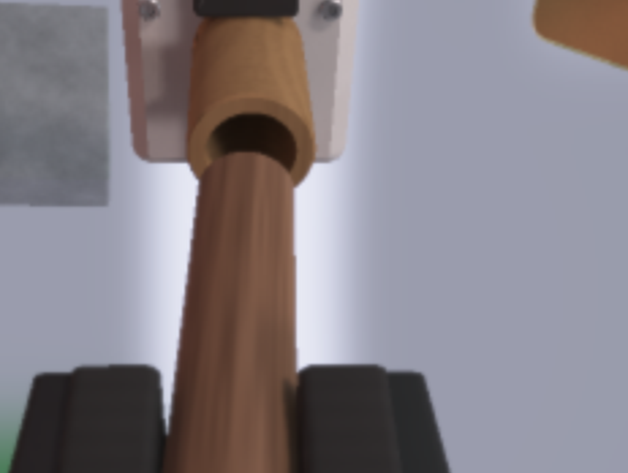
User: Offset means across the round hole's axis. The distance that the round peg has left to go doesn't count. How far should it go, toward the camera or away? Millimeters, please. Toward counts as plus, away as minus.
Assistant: -1.3 mm
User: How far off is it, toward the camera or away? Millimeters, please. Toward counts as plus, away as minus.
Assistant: +1.3 mm
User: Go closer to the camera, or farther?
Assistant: Farther.
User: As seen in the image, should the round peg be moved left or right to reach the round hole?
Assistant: Right
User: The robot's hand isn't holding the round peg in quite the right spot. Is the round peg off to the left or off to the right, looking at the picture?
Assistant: It's off to the left.
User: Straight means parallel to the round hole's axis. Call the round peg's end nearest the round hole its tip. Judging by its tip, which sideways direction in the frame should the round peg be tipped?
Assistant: Left
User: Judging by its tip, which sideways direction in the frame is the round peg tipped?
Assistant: Right
